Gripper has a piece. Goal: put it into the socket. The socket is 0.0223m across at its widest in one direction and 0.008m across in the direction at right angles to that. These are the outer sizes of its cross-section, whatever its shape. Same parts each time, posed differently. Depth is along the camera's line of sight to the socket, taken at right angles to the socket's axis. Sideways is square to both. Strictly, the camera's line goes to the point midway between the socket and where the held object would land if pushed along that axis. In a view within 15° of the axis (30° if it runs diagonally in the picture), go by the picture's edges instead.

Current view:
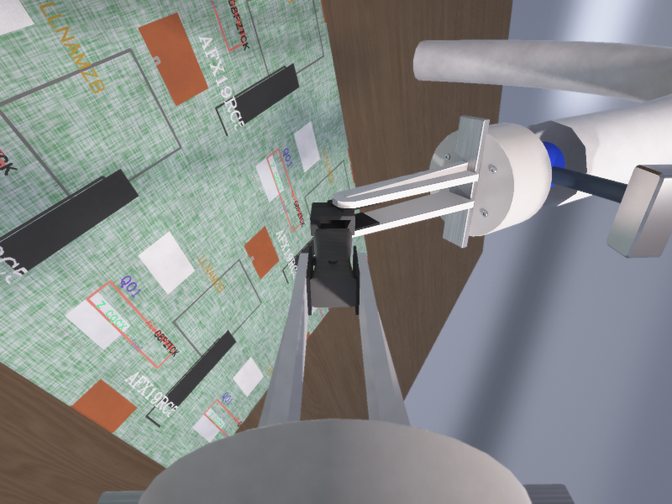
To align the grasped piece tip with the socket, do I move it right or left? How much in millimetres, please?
0.0 mm
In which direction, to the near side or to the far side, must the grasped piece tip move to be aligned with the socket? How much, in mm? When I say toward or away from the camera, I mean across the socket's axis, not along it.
0.0 mm

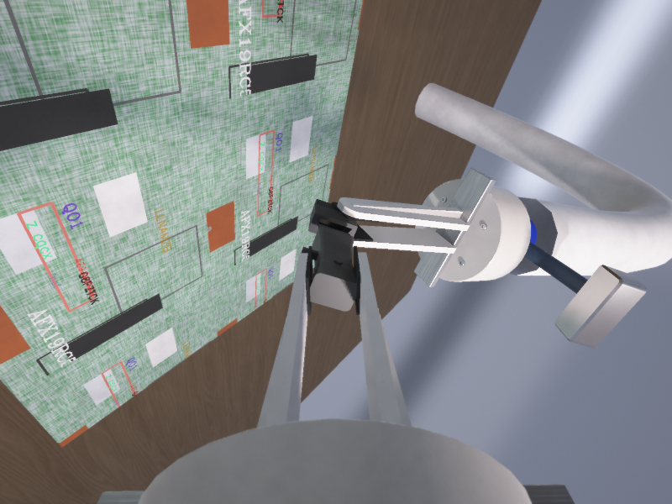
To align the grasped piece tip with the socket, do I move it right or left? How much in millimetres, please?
right, 0.1 mm
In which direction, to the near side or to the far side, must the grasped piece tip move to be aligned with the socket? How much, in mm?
near side, 0.2 mm

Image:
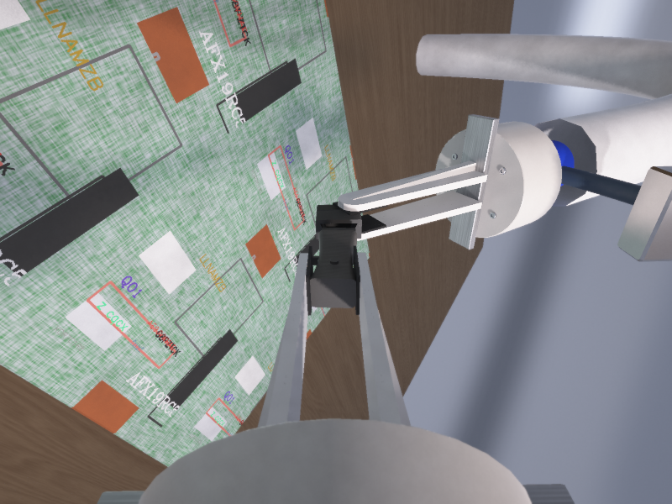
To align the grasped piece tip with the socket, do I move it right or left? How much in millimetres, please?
0.0 mm
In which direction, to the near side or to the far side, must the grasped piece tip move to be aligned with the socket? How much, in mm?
far side, 0.1 mm

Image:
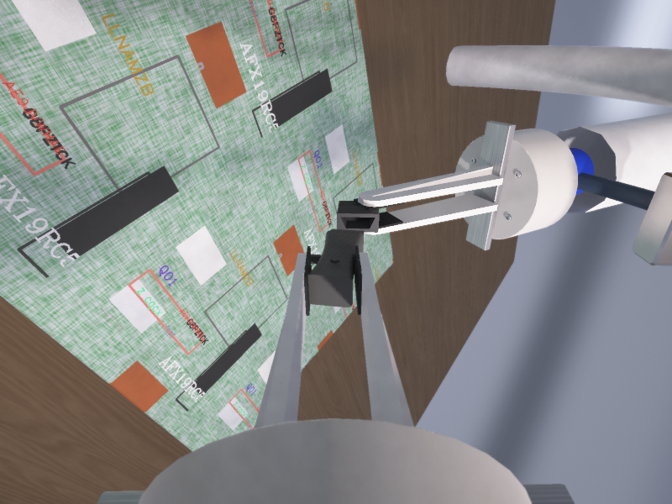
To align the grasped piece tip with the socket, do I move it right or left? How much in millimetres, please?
right, 5.6 mm
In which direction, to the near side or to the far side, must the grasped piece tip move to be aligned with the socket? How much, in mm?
far side, 2.8 mm

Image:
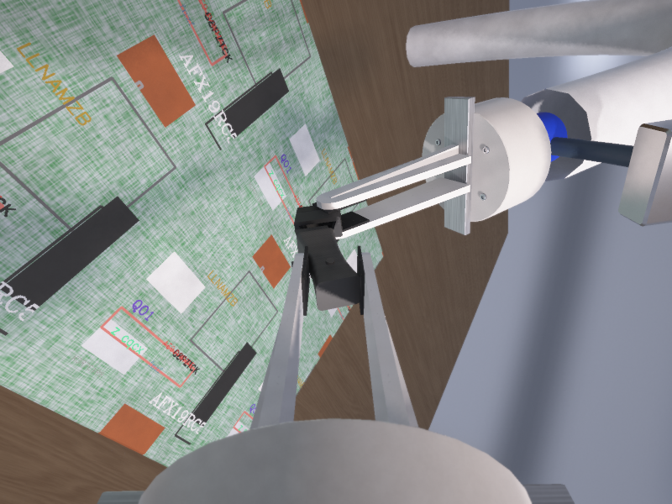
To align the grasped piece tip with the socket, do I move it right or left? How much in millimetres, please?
right, 4.2 mm
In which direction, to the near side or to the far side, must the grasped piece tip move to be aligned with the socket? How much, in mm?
near side, 0.7 mm

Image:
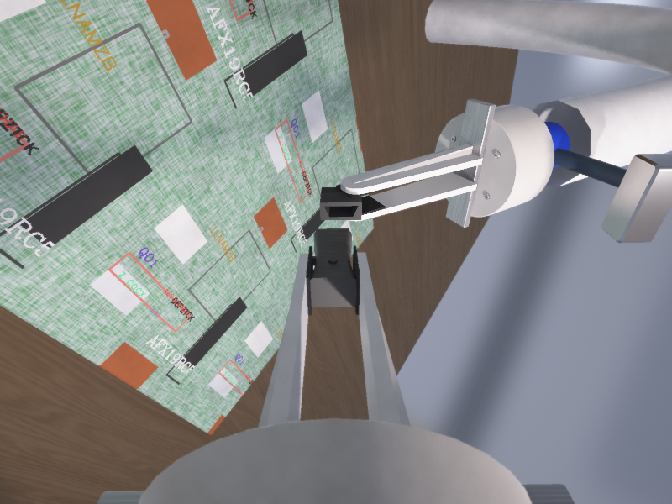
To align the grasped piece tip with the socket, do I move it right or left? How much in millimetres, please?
right, 4.9 mm
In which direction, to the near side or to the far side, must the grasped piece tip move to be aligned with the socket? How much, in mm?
far side, 0.8 mm

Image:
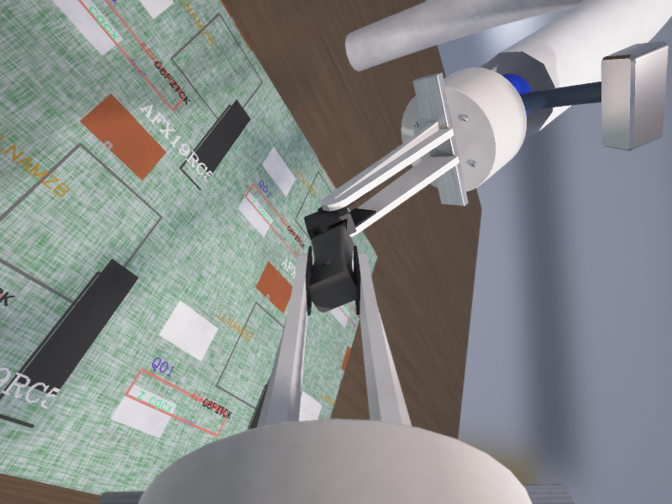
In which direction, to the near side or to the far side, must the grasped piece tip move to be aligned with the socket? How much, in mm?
near side, 0.5 mm

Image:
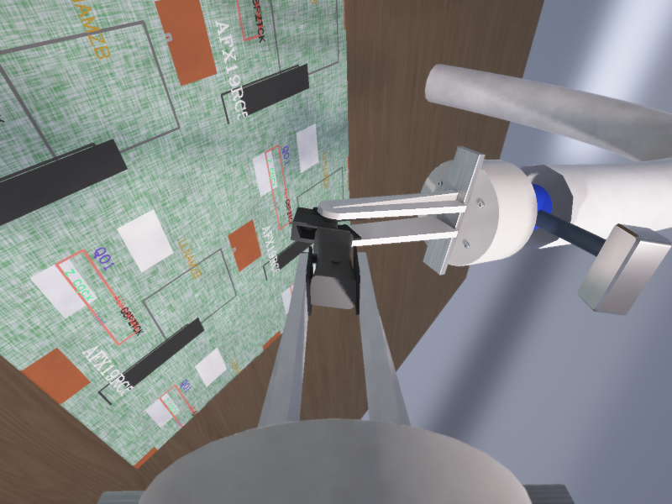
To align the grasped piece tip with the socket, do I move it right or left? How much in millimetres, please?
left, 11.2 mm
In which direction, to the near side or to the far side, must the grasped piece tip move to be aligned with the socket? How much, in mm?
far side, 5.5 mm
